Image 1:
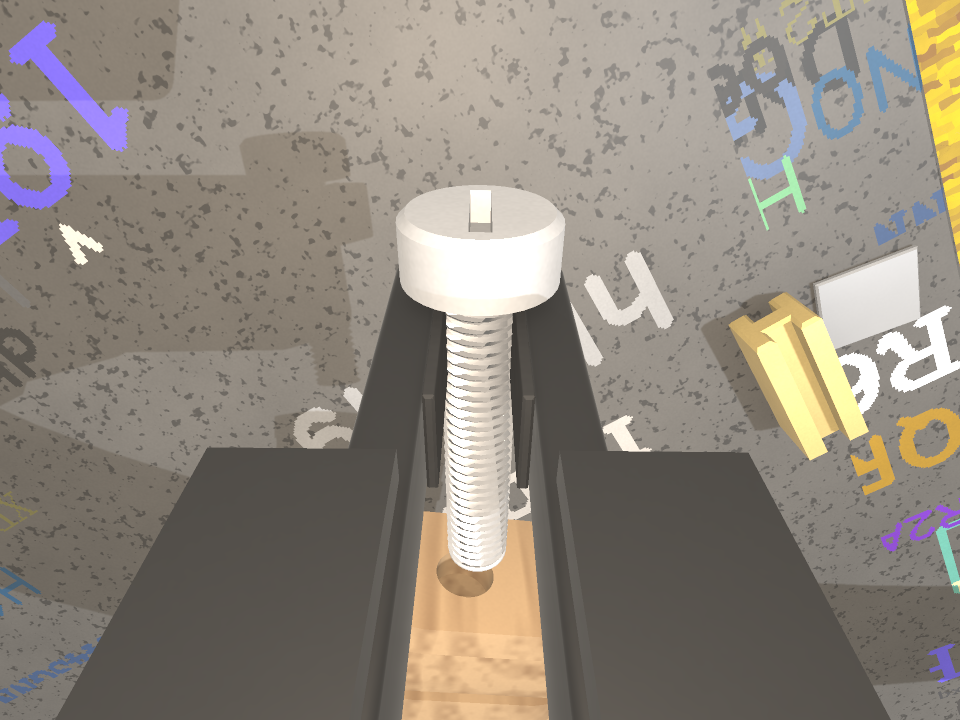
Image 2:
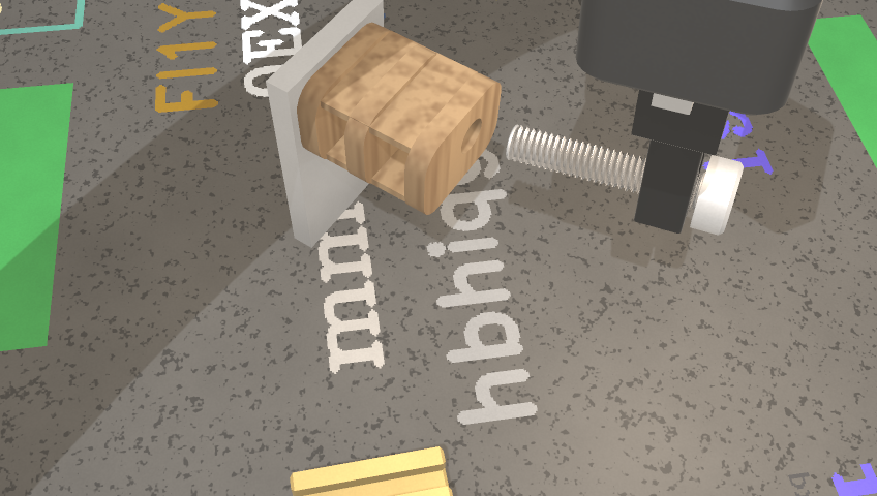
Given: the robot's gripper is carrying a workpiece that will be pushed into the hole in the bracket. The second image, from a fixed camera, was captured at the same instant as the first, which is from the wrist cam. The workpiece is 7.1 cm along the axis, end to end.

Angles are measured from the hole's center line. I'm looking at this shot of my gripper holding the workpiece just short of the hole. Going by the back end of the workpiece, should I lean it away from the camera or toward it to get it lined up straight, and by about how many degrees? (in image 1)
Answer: Away from the camera, 8°
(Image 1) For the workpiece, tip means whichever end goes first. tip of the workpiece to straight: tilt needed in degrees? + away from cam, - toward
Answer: -8°
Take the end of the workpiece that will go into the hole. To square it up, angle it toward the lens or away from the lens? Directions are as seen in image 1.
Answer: Toward the lens
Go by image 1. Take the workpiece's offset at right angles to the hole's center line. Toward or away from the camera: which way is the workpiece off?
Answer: Toward the camera
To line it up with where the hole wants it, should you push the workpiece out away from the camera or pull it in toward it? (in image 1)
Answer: Push out
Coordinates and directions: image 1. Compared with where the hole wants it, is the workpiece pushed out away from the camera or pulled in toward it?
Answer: Pulled in
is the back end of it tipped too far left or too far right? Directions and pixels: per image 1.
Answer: left
